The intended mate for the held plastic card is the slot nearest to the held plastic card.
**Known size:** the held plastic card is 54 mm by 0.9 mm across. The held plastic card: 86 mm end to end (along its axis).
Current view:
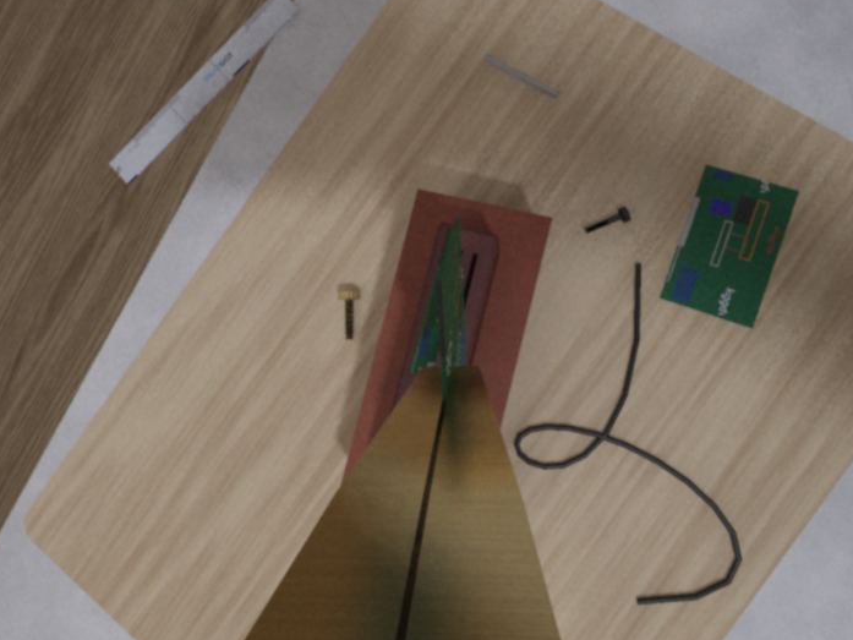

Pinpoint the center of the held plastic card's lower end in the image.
[462, 294]
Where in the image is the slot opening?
[460, 313]
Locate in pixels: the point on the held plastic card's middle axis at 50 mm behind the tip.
[454, 348]
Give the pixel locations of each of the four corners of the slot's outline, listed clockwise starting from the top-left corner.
[473, 252], [478, 254], [447, 375], [442, 373]
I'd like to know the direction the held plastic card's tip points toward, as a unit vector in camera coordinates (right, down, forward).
[0.11, -0.28, 0.95]
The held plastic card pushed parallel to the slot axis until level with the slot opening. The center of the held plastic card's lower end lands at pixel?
[472, 308]
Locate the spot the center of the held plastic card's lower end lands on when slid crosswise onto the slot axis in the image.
[446, 301]
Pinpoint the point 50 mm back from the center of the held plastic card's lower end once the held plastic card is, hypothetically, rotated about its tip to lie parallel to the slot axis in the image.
[447, 274]
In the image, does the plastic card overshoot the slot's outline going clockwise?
No.
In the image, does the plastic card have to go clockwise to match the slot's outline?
Yes.
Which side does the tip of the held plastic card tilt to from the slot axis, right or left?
left
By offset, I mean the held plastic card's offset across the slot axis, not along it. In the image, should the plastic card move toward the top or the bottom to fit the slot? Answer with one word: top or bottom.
bottom
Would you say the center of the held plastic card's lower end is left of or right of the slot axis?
right
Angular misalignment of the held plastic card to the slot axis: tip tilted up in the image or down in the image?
up
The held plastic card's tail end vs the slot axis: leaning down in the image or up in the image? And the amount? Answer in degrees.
down, 22 deg
